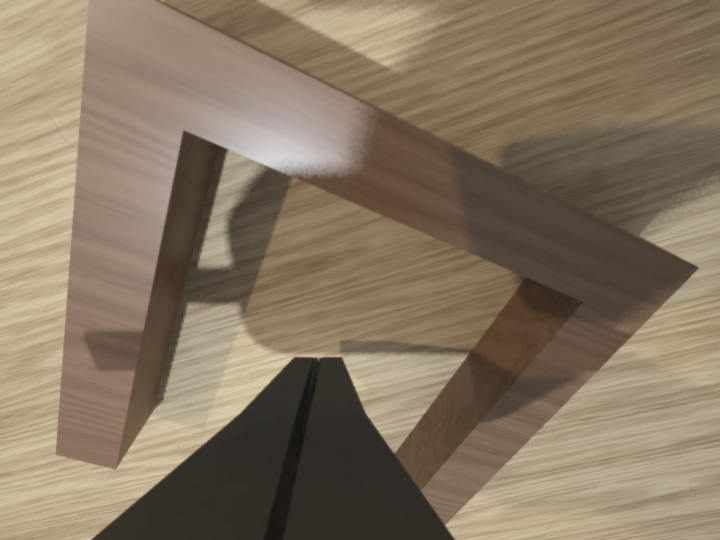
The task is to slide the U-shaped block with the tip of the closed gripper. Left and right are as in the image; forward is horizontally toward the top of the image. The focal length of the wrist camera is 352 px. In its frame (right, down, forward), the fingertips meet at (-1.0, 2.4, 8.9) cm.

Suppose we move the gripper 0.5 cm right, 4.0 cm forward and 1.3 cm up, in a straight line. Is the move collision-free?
Yes

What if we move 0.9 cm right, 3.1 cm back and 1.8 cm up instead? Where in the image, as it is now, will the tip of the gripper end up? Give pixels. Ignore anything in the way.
(353, 515)

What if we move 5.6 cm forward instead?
(302, 130)
